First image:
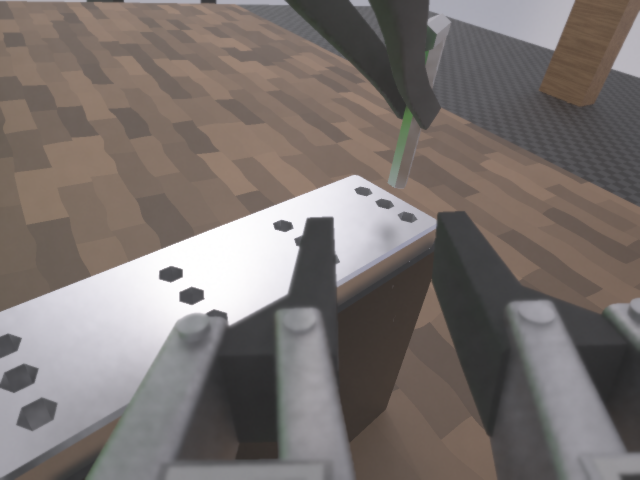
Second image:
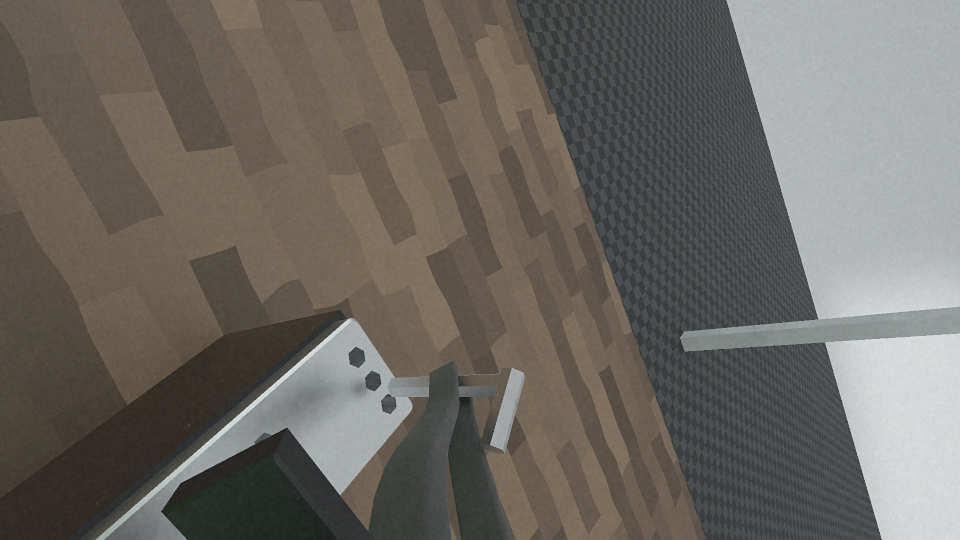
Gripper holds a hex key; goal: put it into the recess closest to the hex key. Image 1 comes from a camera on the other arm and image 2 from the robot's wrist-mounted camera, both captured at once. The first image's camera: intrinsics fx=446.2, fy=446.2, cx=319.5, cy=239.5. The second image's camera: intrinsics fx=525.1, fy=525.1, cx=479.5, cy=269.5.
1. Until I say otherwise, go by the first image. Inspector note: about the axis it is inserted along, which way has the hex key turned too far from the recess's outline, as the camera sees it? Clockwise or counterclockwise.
counterclockwise
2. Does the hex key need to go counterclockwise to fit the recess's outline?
No
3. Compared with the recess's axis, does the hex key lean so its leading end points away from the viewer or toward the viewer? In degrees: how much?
0°
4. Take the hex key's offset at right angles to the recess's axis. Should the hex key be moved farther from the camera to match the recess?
Yes
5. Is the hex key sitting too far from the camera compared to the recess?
No
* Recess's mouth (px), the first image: (384, 203)
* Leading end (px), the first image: (396, 184)
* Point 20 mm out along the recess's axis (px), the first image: (394, 163)
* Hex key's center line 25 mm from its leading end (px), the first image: (411, 128)
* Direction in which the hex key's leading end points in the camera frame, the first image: [-0.12, 0.79, 0.60]
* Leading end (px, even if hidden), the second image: (394, 387)
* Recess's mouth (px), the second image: (373, 381)
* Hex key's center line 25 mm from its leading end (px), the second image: (435, 386)
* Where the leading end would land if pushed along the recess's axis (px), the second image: (378, 387)
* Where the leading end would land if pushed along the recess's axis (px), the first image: (391, 207)
